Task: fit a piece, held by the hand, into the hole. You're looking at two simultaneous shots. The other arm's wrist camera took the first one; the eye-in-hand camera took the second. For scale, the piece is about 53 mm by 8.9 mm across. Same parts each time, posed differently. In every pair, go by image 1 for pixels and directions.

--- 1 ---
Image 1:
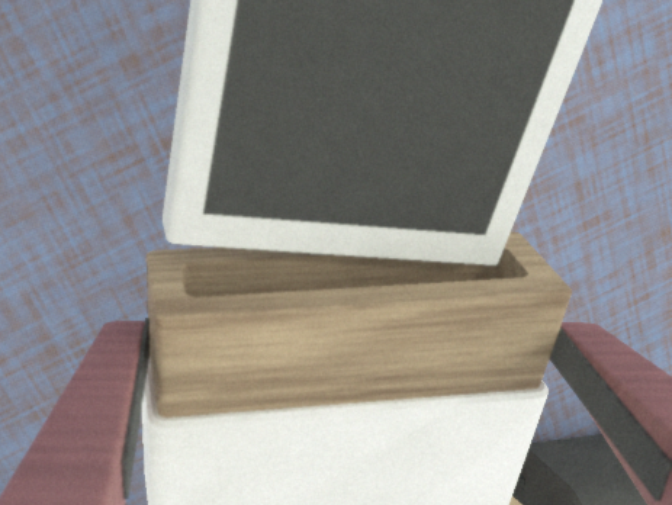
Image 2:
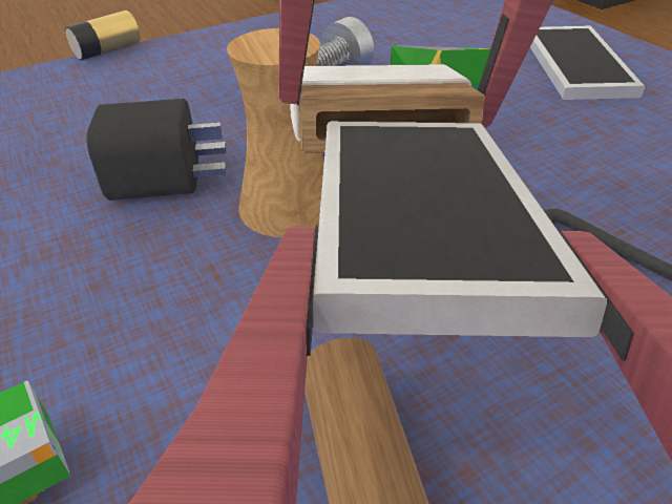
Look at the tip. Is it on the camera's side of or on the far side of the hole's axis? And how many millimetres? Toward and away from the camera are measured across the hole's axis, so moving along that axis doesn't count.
1.7 mm to the far side
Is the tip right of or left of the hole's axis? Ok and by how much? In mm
3.9 mm left
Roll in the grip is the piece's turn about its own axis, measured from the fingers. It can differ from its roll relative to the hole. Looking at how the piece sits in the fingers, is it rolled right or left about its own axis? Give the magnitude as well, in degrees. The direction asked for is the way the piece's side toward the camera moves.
0°
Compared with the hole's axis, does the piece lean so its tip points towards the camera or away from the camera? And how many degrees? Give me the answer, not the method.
4° towards
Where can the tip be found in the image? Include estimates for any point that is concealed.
(333, 241)
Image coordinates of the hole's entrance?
(354, 270)
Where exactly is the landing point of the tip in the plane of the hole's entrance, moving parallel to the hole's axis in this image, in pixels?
(330, 261)

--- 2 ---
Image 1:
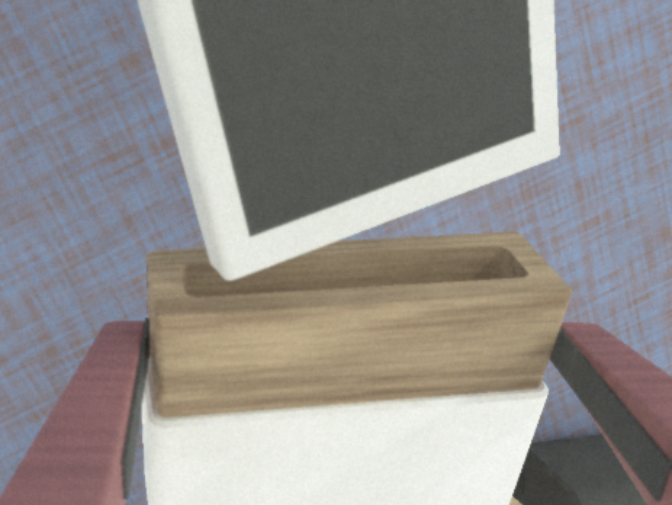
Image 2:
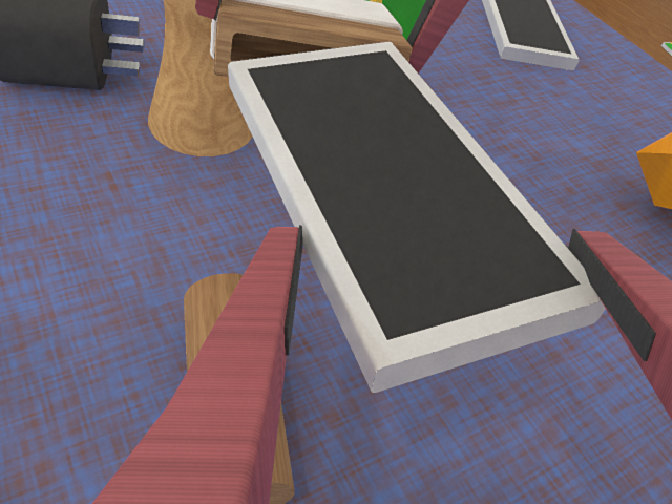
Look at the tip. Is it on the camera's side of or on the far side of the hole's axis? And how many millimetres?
1.4 mm to the camera's side
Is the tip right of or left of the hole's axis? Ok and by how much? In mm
3.1 mm right
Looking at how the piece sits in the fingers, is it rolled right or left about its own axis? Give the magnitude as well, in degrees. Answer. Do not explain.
4° left
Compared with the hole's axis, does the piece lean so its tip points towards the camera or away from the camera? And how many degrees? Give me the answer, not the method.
3° towards
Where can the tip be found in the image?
(385, 207)
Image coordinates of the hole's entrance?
(354, 270)
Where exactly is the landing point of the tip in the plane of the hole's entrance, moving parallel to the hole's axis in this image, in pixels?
(374, 277)
